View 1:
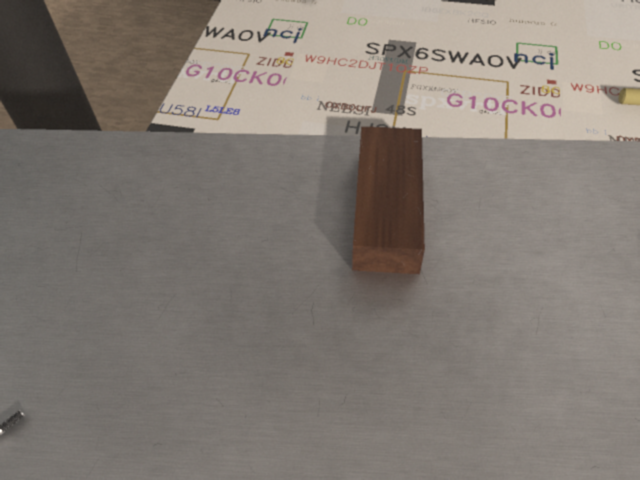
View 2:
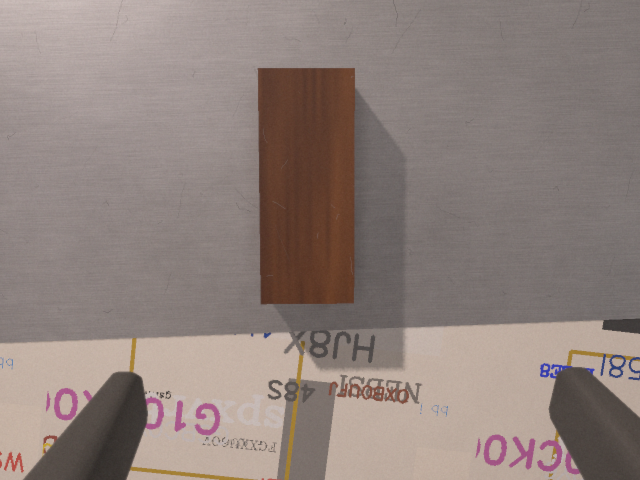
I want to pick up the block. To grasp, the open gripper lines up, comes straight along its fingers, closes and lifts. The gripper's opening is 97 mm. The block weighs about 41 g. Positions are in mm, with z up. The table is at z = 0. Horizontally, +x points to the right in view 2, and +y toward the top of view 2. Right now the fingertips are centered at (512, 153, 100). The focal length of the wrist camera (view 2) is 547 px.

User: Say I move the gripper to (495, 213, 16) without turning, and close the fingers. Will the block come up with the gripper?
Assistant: Yes.

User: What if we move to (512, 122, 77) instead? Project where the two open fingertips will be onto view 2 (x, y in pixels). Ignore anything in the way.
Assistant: (172, 471) and (513, 466)
